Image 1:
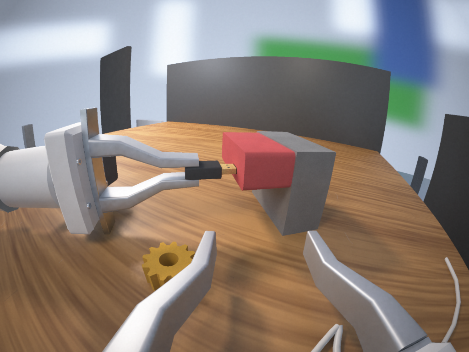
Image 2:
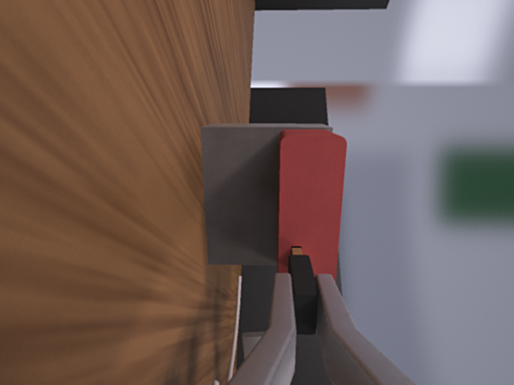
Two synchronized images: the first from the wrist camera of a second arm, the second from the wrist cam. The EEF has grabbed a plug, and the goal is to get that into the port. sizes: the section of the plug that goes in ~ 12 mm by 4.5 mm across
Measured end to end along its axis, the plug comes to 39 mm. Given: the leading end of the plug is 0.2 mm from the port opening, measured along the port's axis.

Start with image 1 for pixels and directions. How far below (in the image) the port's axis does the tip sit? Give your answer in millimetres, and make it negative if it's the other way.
0.1
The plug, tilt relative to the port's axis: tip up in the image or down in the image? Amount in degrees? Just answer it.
0°
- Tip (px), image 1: (234, 168)
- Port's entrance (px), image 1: (234, 168)
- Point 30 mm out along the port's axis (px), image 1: (196, 170)
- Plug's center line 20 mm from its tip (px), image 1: (209, 169)
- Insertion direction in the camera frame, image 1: [0.97, -0.04, 0.23]
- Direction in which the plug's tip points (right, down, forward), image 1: [0.97, -0.04, 0.24]
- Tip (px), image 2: (295, 258)
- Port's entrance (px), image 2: (296, 258)
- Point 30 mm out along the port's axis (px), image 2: (301, 297)
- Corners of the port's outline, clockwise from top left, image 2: (291, 246), (301, 246), (300, 269), (290, 269)
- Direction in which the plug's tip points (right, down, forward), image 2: [0.03, -0.29, 0.96]
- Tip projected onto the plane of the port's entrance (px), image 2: (295, 258)
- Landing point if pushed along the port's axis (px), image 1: (235, 168)
